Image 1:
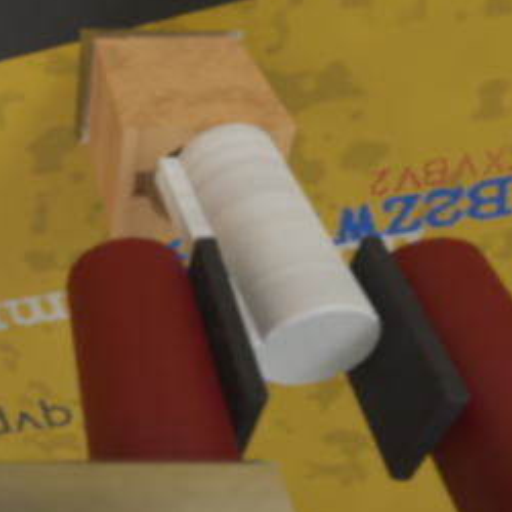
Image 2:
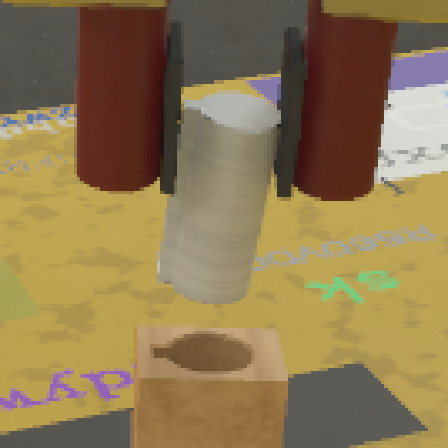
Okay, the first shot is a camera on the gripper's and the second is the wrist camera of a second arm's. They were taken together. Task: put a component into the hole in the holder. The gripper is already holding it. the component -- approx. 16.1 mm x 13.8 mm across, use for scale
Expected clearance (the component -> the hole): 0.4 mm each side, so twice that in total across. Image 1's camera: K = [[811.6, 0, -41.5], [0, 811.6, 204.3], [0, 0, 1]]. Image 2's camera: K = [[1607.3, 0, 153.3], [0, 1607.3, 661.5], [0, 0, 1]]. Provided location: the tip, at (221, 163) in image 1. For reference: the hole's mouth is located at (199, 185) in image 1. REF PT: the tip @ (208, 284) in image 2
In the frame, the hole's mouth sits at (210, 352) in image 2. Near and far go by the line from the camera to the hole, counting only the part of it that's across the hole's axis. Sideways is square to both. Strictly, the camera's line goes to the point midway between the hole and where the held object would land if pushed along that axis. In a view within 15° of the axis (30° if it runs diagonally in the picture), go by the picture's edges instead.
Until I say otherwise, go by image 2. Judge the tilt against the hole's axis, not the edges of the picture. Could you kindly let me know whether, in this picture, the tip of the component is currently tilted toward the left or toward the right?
The tip is tilted toward the left.
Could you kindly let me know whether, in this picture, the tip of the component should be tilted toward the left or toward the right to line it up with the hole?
The tip should be tilted toward the right.
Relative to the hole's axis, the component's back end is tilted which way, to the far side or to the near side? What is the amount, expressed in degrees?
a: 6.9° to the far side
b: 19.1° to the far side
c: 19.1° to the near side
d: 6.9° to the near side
d
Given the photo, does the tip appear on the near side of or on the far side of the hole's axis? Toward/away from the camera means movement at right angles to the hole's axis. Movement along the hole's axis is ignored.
Far side
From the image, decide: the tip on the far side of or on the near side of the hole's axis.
Far side
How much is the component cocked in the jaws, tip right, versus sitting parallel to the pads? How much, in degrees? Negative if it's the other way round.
-5.3
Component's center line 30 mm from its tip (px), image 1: (311, 338)
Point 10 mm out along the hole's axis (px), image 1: (215, 225)
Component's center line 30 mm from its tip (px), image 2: (239, 119)
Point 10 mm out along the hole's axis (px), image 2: (214, 297)
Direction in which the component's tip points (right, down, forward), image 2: [-0.14, 0.72, 0.68]
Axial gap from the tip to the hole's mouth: 8.2 mm
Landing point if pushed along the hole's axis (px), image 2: (205, 329)
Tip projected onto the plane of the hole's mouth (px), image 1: (207, 132)
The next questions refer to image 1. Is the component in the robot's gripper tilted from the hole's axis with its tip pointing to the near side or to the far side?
Near side
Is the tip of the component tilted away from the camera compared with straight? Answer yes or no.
no
